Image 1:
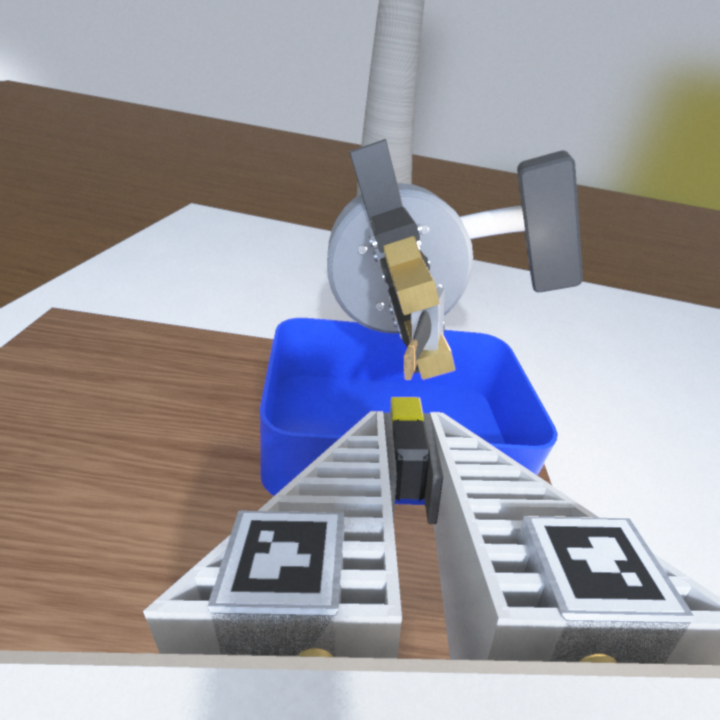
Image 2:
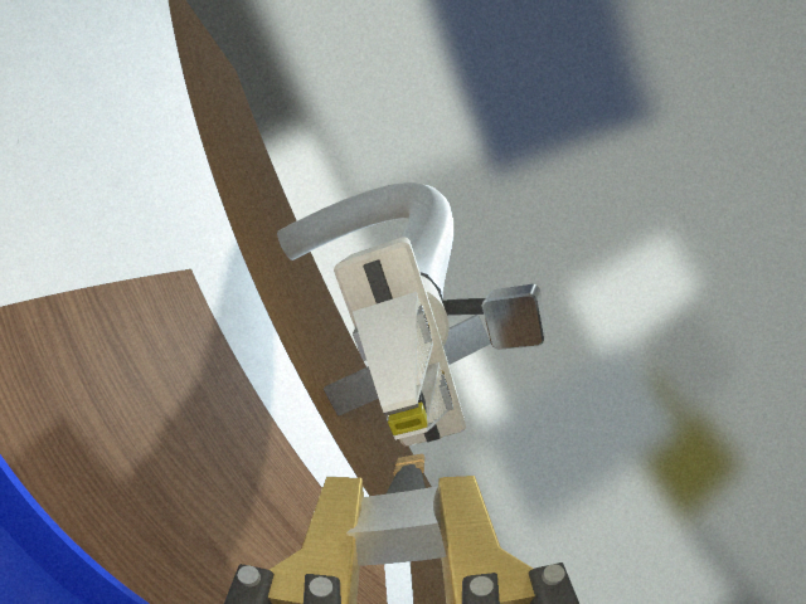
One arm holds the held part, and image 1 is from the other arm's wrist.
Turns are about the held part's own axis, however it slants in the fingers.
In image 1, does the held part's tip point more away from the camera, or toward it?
Toward

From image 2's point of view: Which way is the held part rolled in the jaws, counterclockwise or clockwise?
Counterclockwise

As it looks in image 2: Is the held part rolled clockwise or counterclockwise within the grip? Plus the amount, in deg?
Counterclockwise, 13°

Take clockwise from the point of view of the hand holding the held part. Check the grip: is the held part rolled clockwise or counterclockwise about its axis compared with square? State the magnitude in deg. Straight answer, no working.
Counterclockwise, 13°
